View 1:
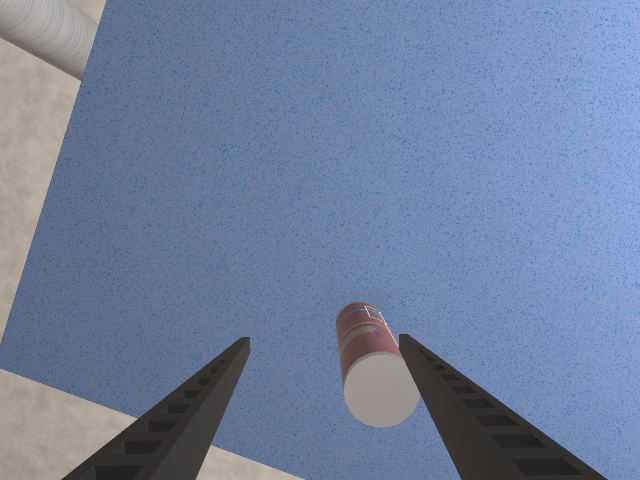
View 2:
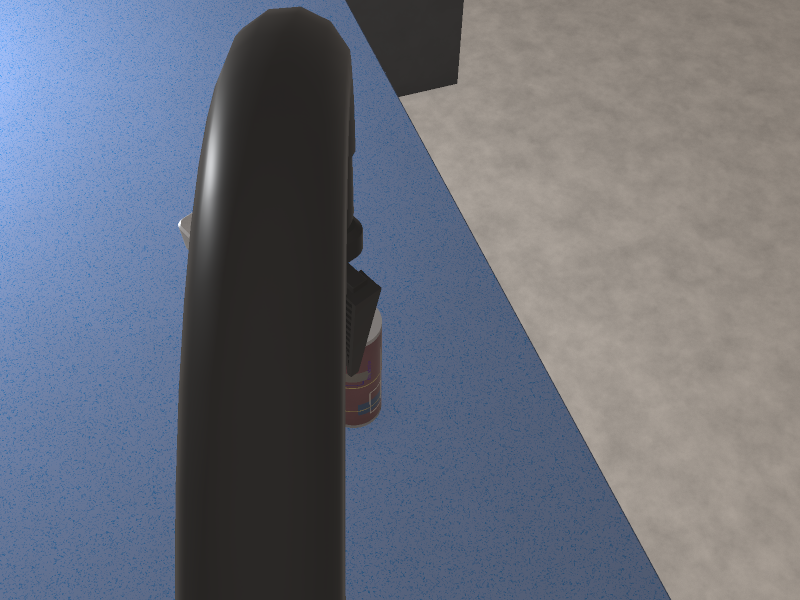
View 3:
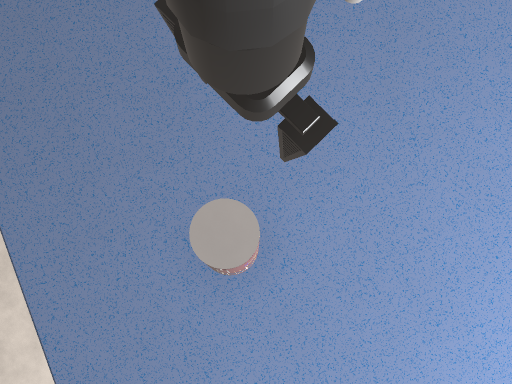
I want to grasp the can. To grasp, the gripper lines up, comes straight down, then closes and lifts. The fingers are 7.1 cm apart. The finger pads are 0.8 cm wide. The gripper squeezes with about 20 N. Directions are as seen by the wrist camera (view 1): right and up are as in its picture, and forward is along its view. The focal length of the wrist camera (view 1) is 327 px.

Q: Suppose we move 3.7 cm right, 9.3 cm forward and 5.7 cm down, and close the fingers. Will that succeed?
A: Yes.

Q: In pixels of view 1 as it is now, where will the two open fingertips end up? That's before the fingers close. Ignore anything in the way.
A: (324, 380) and (418, 378)

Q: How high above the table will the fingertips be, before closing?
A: 11.2 cm

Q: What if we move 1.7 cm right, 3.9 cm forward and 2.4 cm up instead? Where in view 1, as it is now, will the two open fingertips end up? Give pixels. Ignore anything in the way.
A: (293, 283) and (412, 281)

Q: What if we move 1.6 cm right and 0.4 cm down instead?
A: (282, 352) and (432, 349)

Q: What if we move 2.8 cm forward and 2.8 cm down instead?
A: (260, 378) and (386, 376)

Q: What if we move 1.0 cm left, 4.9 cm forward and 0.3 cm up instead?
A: (251, 315) and (364, 313)
